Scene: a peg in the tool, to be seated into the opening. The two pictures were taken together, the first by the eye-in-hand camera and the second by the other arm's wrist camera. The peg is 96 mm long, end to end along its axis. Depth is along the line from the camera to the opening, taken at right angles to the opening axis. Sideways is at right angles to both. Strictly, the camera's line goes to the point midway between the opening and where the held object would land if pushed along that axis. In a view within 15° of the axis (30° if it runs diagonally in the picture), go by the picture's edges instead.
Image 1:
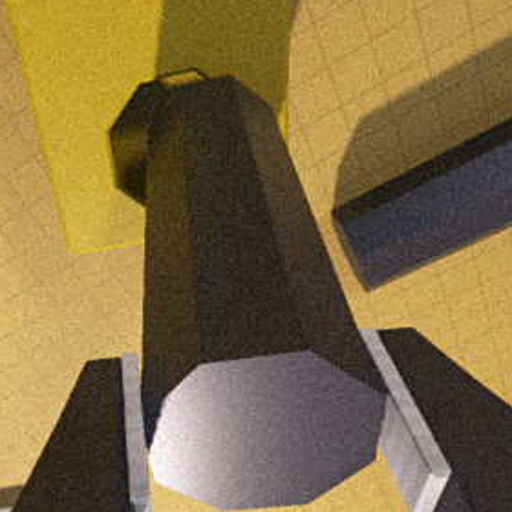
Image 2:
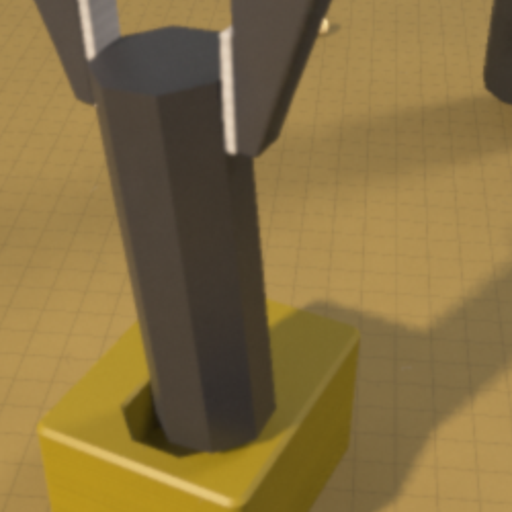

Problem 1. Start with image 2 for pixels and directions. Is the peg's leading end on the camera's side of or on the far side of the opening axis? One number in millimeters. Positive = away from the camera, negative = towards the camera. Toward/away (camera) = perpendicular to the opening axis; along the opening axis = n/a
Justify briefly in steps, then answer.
Image 2: leading end at (216,410), opening at (188,409)
Image 1: leading end at (210,143), opening at (175,147)
Let g be the gap along the axis, d the offset away from image 2's camera, and s the offset to the right in image 2
s ≈ 7.3 mm
In image 2 it looks -0.5 mm out along the axis: 0.73 g + 0.68 d - 0.01 s = -0.5
In image 1 it looks 2.0 mm out along the axis: 0.32 g - 0.88 d - 0.34 s = 2.0
Solving: g = 3.1 mm, d = -4.0 mm
Answer: -4.0
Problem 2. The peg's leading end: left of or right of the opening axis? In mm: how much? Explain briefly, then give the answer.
Leading end at (216,410), opening at (188,409)
Gap along the axis ≈ 3.0 mm
Pushed straight in, it lands at (216,418)
Its miss has a component of 28.1 px right
Scale that way ≈ 3.86 px/mm
Offset = 28.1 / 3.86 = 7.3 mm
Answer: 7.3 mm right
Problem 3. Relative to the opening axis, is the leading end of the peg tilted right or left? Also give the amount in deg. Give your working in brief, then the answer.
Leading end at (216,410)
50 mm back along its center line: (192,250)
If it were straight, that would be at (213,248)
The difference has a component of 20.7 px left
At about 4.45 px/mm, that's 20.7 / 4.45 = 4.7 mm
Its rear end leans asin(4.7 / 50) = 5° that way, so its leading end points right
Answer: 5° right
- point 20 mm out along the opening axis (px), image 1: (183,177)
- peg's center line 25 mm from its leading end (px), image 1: (218,190)
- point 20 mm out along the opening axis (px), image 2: (185,350)
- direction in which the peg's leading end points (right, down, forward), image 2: [0.06, 0.74, 0.67]
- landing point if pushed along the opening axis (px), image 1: (208,139)
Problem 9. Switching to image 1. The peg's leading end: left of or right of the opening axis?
right
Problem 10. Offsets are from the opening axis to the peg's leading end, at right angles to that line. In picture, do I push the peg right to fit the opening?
No
